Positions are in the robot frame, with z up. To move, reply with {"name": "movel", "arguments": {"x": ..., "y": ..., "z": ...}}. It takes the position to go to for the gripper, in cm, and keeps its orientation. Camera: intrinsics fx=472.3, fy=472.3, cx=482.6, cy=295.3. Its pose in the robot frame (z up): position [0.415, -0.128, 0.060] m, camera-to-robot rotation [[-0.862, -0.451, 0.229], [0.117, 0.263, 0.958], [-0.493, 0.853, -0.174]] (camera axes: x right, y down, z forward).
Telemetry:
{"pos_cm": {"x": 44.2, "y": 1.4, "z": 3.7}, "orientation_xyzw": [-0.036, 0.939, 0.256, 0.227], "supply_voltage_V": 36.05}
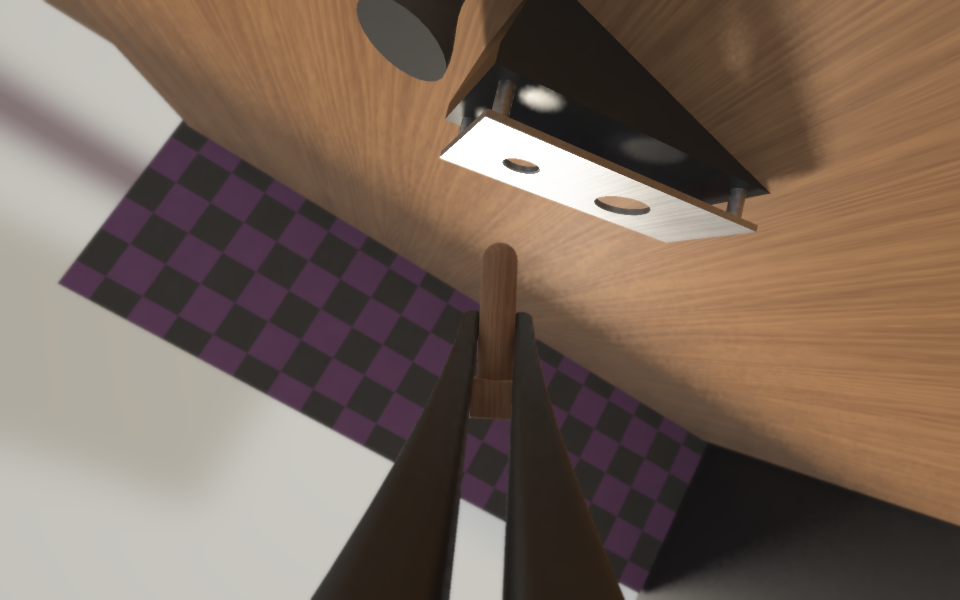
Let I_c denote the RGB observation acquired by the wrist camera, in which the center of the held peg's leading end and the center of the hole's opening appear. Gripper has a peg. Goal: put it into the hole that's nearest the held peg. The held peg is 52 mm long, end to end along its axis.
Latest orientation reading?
[-0.036, 0.939, 0.256, 0.227]
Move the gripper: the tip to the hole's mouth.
{"name": "movel", "arguments": {"x": 44.8, "y": 1.1, "z": 1.2}}
